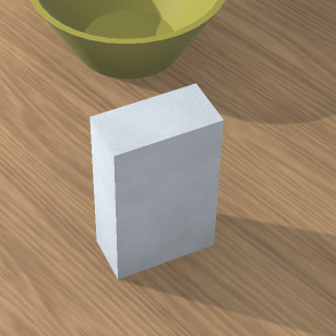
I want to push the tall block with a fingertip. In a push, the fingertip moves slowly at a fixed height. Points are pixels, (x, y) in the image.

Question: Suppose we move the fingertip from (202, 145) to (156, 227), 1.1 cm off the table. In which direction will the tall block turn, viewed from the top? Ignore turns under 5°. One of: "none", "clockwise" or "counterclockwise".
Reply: clockwise
